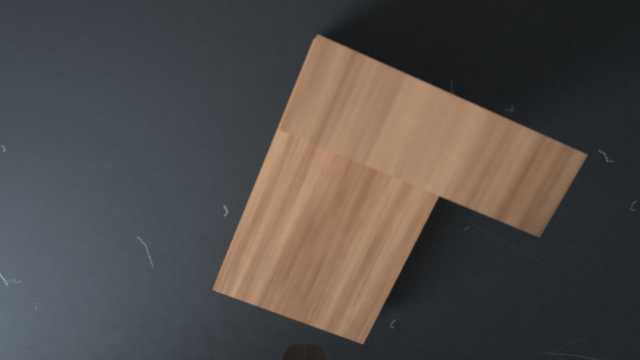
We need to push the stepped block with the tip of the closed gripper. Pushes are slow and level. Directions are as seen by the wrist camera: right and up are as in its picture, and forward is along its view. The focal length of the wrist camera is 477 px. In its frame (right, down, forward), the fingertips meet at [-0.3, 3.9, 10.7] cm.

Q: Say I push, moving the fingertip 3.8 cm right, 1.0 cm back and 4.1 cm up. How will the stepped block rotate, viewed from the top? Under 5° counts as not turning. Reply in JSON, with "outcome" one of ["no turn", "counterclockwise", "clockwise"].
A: {"outcome": "counterclockwise"}

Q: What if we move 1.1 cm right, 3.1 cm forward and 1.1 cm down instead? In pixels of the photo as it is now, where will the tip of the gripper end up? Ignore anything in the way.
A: [345, 353]
